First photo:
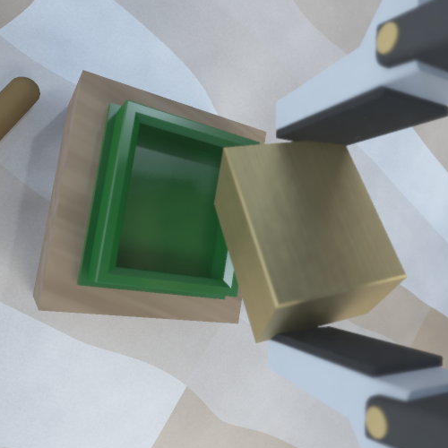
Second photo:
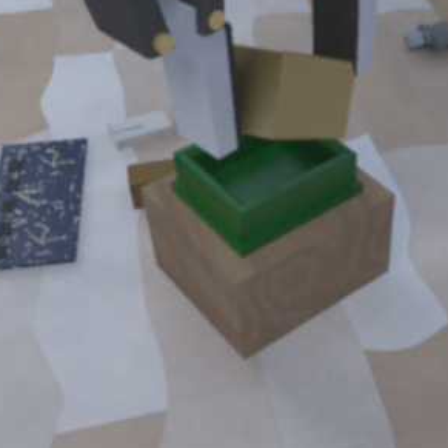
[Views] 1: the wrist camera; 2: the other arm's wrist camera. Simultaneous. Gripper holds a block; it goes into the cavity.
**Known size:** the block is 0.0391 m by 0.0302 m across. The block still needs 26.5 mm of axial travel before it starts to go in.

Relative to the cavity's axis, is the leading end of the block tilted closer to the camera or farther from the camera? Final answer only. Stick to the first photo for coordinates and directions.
farther
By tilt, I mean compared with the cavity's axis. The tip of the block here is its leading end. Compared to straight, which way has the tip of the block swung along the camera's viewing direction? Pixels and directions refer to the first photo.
Away from the camera
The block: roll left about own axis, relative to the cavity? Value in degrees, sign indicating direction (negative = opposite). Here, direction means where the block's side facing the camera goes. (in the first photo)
-16
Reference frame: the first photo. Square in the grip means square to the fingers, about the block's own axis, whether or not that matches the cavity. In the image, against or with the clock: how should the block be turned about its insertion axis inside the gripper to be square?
with the clock
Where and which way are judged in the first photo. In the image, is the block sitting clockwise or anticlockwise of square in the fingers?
anticlockwise
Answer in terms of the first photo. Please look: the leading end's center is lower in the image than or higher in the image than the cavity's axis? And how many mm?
lower, 16.1 mm
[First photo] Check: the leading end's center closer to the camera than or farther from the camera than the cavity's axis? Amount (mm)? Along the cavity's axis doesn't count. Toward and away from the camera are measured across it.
farther, 17.7 mm
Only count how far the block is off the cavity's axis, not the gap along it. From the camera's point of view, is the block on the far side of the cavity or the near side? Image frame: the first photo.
The far side
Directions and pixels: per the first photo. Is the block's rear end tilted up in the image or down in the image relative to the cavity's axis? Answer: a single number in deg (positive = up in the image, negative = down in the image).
+30
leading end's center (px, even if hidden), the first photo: (289, 258)
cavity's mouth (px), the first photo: (186, 205)
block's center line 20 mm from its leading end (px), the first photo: (310, 218)
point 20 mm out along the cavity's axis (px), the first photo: (212, 199)
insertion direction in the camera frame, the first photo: [-0.55, 0.00, 0.83]
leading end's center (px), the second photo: (269, 130)
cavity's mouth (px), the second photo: (264, 152)
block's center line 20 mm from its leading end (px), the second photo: (278, 62)
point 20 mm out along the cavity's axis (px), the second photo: (261, 103)
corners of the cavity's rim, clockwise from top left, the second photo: (191, 153), (283, 110), (338, 151), (243, 199)
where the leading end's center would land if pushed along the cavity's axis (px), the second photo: (273, 197)
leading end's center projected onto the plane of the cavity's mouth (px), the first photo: (245, 256)
